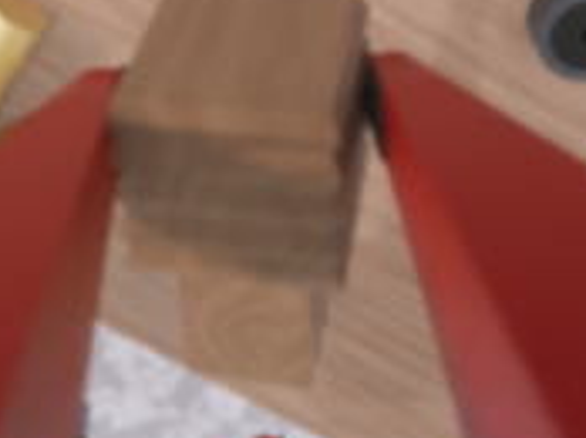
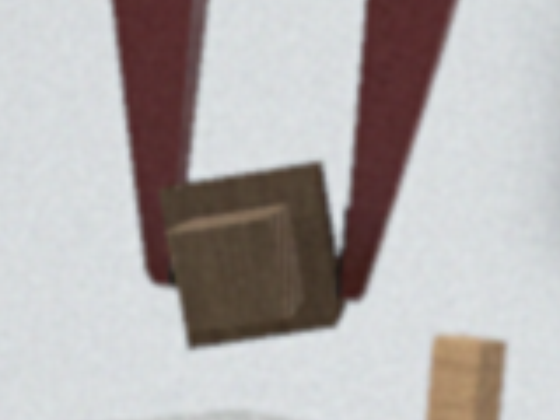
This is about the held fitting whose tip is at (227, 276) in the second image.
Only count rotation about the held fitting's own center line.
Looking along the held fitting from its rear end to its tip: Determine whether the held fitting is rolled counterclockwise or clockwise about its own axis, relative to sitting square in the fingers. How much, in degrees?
Clockwise, 13°
